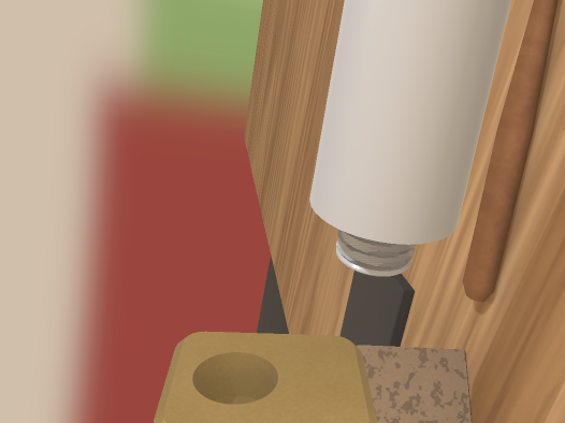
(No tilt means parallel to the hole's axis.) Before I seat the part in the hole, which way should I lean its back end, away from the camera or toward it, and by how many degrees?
Away from the camera, by 5.9 degrees.
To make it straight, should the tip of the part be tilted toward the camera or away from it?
The tip should be tilted 5.9° toward the camera.
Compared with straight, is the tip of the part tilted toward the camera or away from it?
The tip is tilted 5.9° away from the camera.
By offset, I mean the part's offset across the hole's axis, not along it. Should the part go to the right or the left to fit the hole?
It should go to the left.
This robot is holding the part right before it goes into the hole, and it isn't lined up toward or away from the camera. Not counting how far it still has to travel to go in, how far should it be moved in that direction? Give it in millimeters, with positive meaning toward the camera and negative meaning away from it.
+16.0 mm
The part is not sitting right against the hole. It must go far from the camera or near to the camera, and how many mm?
Near to the camera, by 16.0 mm.
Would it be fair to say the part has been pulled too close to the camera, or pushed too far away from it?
pushed
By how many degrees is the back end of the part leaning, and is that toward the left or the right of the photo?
3.7°, toward the right.
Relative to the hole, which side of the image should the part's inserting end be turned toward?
Right
